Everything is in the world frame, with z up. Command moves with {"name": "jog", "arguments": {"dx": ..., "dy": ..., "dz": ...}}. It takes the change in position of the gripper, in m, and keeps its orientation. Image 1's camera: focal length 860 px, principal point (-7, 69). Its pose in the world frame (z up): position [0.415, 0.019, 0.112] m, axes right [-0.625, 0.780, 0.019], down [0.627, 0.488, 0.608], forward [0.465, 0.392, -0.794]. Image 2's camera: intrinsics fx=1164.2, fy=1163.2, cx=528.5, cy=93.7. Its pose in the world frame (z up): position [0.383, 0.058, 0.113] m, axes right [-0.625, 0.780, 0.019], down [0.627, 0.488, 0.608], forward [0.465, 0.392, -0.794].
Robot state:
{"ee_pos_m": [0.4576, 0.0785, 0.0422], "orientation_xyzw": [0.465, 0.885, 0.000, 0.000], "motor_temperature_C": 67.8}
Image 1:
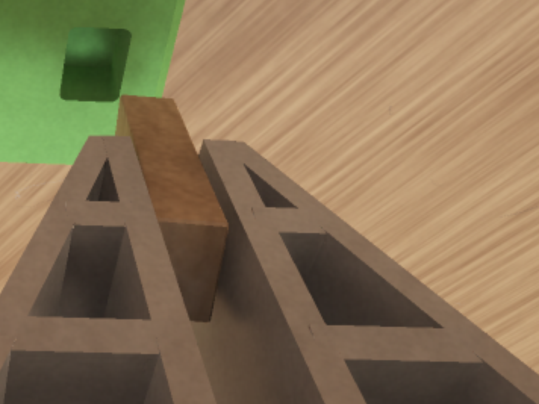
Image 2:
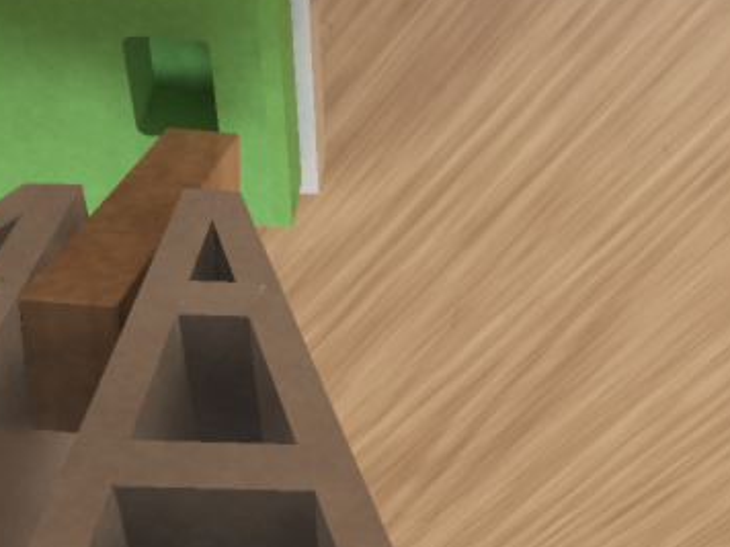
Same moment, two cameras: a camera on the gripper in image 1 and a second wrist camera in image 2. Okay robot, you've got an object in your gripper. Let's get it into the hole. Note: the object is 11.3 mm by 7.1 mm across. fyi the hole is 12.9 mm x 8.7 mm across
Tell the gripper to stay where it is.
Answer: {"name": "jog", "arguments": {"dx": 0.0000, "dy": 0.0000, "dz": 0.0000}}
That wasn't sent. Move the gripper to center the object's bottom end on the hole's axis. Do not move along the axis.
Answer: {"name": "jog", "arguments": {"dx": 0.0009, "dy": -0.0059, "dz": 0.0000}}
